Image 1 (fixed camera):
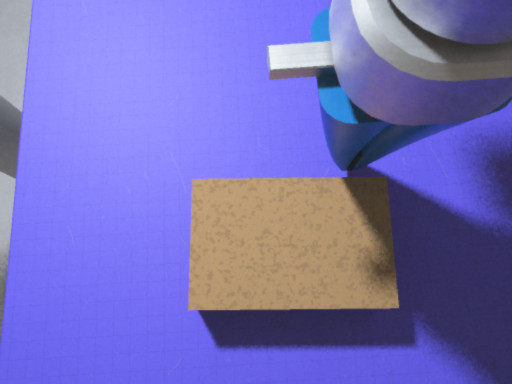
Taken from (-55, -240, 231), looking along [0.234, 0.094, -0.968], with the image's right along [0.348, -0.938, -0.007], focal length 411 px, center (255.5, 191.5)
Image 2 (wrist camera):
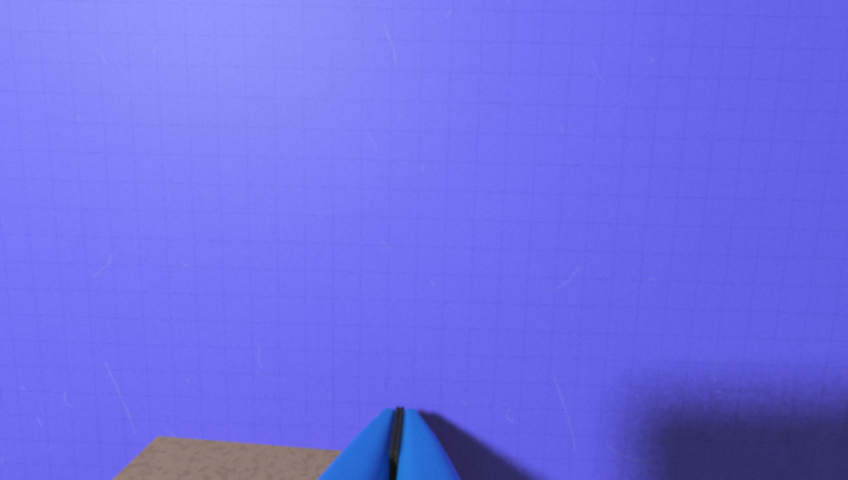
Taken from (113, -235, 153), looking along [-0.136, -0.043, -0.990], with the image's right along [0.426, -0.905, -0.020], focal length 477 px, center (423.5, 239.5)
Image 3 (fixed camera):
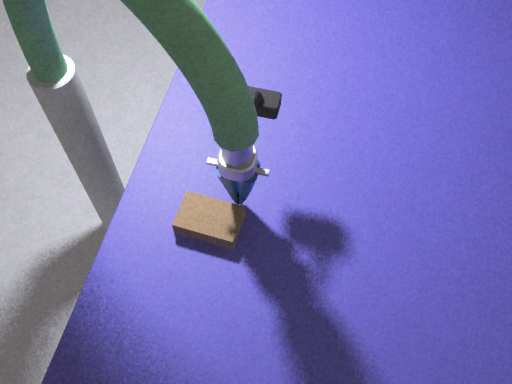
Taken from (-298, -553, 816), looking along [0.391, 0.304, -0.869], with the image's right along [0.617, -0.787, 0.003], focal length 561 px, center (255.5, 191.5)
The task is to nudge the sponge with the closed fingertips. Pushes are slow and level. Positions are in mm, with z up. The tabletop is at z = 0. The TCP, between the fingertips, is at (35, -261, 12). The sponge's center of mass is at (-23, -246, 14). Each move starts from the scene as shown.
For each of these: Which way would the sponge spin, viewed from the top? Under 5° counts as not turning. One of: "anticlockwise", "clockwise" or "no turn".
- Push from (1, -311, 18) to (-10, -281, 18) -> no turn
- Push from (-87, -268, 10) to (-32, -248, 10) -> no turn
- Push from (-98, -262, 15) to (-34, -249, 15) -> no turn
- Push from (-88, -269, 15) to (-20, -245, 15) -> no turn
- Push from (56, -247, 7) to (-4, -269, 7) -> clockwise
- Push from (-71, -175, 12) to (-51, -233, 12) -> anticlockwise
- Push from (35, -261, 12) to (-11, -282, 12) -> clockwise
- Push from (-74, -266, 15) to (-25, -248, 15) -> no turn
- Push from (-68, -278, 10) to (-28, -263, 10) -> anticlockwise
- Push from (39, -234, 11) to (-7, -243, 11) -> no turn
